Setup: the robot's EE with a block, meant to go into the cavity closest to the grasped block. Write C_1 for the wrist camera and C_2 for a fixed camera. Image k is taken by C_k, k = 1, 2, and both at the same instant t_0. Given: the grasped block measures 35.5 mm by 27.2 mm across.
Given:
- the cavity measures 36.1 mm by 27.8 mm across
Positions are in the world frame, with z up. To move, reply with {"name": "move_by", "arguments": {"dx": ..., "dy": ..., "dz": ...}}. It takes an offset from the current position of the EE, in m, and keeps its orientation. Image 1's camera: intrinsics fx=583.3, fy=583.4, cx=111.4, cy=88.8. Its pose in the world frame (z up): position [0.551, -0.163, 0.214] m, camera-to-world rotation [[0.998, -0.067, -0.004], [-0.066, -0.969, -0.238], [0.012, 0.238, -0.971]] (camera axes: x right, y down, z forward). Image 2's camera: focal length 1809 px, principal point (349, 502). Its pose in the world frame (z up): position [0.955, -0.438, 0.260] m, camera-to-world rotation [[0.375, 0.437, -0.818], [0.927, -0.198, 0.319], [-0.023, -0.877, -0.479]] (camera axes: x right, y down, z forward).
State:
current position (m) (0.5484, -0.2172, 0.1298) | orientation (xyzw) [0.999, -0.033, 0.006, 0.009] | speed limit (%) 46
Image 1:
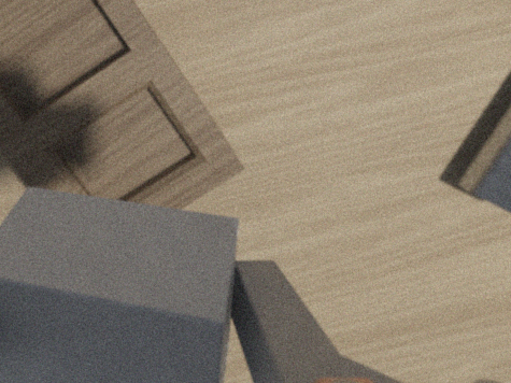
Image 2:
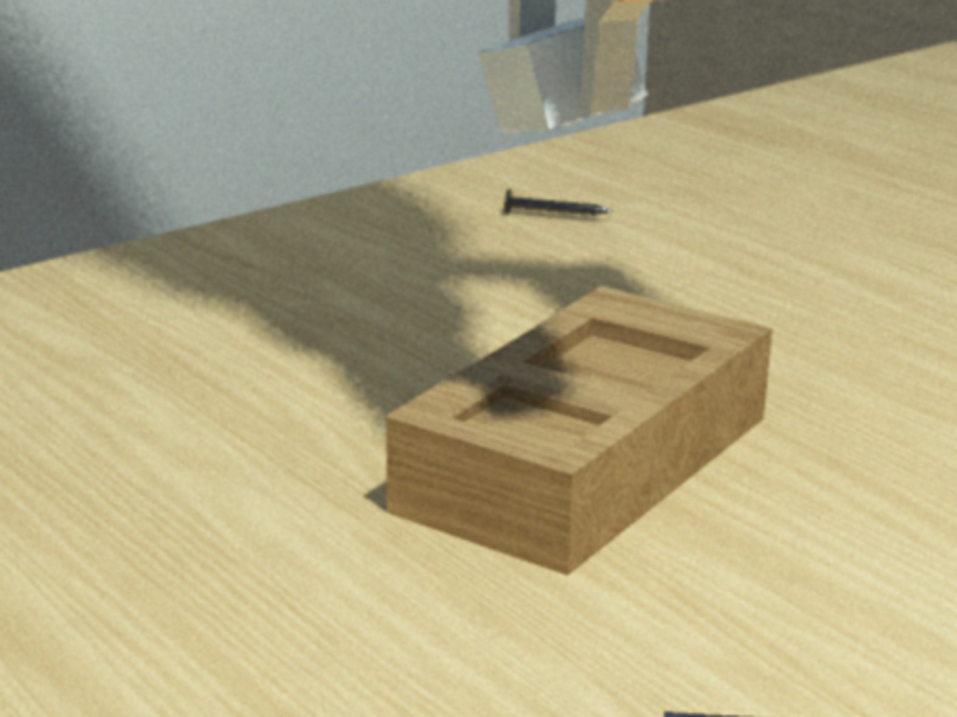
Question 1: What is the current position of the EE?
(0.5484, -0.2172, 0.1298)
